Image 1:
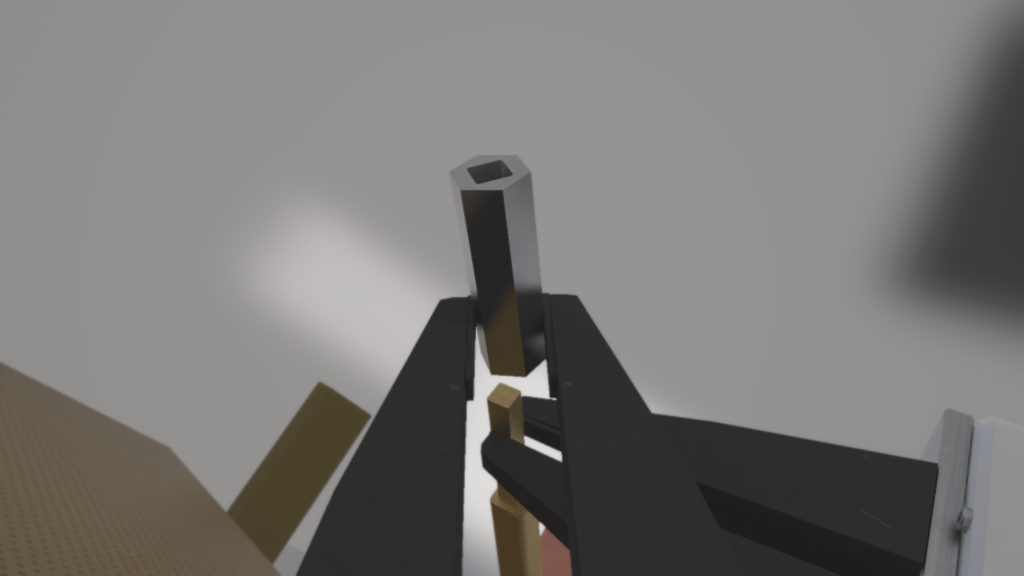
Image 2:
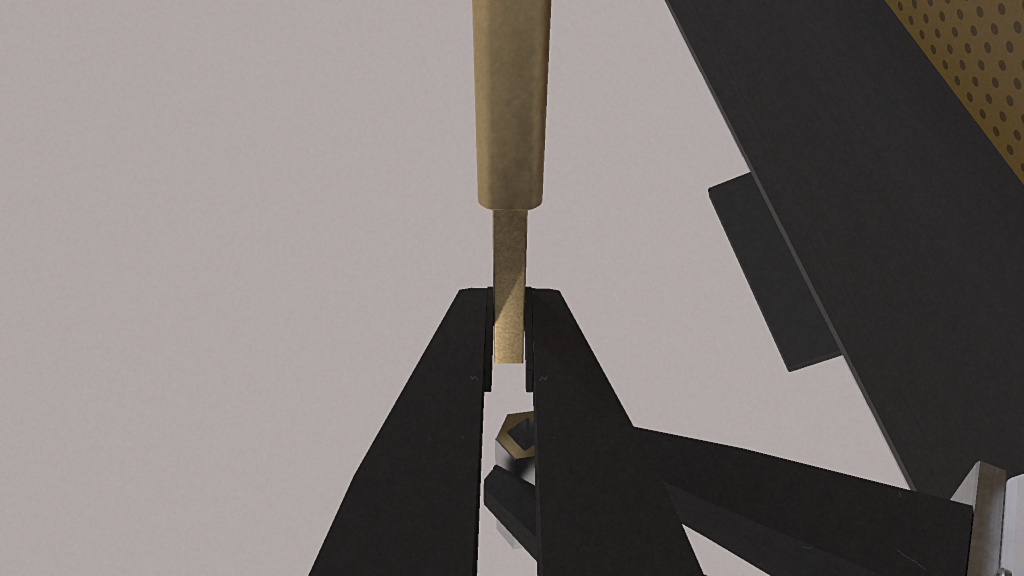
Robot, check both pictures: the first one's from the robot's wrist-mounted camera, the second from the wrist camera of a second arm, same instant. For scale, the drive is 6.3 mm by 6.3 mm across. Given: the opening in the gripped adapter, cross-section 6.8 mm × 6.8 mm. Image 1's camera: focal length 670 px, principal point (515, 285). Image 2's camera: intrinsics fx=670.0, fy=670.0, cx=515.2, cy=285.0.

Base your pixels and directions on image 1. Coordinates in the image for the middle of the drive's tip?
(503, 395)
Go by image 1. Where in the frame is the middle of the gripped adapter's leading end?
(514, 356)
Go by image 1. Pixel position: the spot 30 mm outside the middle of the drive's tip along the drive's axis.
(494, 299)
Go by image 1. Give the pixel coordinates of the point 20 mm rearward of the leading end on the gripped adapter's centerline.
(504, 281)
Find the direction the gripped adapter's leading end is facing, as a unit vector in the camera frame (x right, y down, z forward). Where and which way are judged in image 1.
[0.10, 0.79, 0.60]
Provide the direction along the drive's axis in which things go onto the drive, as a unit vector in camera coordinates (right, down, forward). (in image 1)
[0.05, 0.78, 0.62]
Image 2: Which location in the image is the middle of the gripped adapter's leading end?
(526, 433)
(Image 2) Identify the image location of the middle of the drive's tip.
(508, 352)
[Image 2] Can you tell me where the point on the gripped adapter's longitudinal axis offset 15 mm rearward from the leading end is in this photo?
(525, 468)
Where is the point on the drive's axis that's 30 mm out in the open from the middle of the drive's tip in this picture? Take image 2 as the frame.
(508, 436)
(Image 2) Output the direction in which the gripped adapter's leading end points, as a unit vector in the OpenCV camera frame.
[0.01, -0.73, -0.69]
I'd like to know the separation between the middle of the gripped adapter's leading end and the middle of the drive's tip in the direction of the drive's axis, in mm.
19.9
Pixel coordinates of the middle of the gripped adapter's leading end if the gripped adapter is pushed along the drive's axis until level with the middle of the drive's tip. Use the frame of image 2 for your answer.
(528, 376)
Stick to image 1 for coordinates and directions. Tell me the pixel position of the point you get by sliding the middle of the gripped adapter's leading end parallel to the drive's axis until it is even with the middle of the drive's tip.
(519, 417)
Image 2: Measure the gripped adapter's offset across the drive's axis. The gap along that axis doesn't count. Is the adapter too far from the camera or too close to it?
Too close to the camera, by 6.7 mm.
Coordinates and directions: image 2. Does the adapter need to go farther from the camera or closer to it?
Farther from the camera, by 6.7 mm.
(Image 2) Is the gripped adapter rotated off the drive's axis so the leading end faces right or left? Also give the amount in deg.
0.1 degrees left
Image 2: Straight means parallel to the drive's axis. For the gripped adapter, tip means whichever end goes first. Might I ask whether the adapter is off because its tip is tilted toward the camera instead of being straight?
Yes
